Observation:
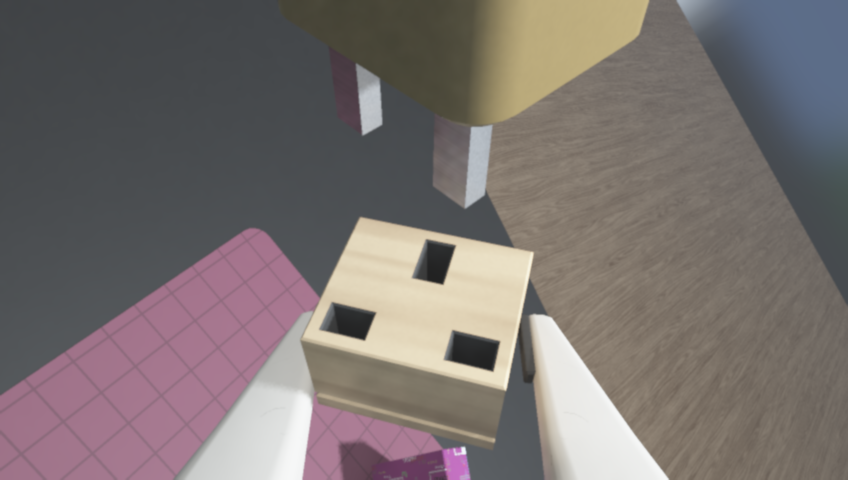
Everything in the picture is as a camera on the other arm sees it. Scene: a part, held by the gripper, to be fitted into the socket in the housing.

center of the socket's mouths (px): [423, 292]
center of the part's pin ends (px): [450, 129]
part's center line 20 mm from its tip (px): [456, 8]
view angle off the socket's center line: 37°
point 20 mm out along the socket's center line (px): [423, 214]
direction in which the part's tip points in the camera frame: [0.00, 0.66, 0.75]
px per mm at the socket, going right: 5.5
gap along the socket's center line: 27.5 mm
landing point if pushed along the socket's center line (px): [445, 243]
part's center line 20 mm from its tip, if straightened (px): [455, 8]
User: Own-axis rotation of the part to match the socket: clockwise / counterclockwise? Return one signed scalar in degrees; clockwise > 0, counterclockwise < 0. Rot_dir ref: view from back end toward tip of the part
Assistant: -31
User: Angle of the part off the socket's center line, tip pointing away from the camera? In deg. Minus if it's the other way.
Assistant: 0
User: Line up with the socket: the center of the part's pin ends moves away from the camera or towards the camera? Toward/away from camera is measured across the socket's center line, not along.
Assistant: towards
